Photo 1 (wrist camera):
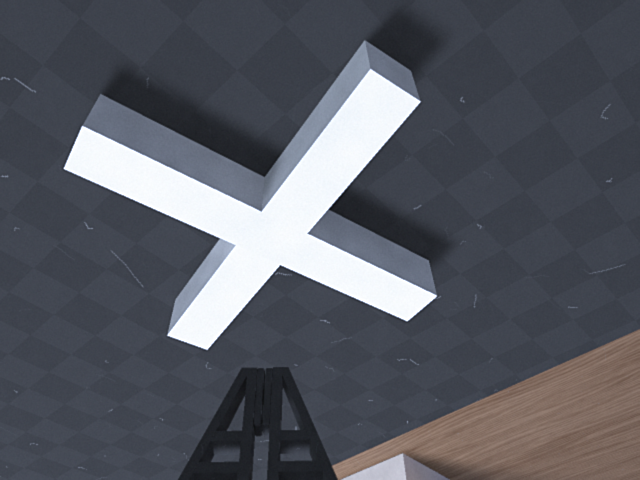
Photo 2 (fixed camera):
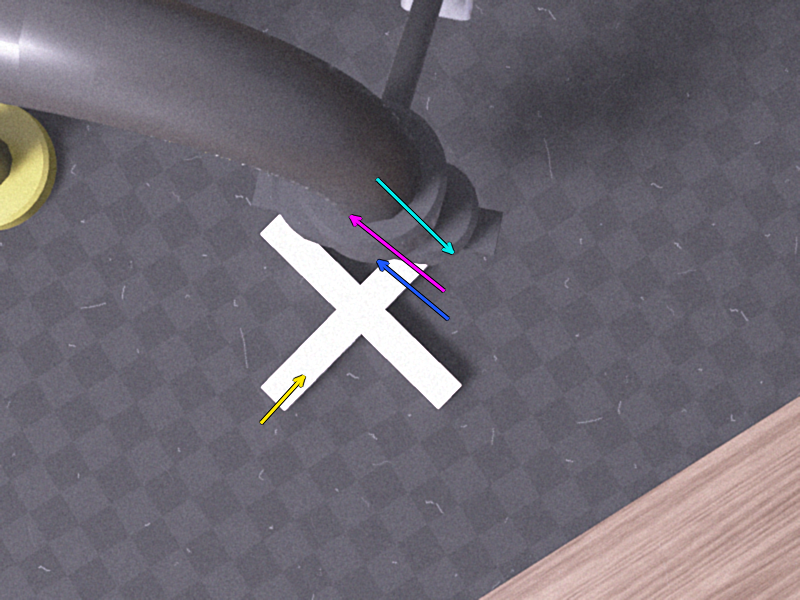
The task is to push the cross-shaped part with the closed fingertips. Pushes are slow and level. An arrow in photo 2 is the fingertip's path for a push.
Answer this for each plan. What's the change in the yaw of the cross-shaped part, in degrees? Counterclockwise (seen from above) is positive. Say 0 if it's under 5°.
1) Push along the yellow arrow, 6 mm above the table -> 0
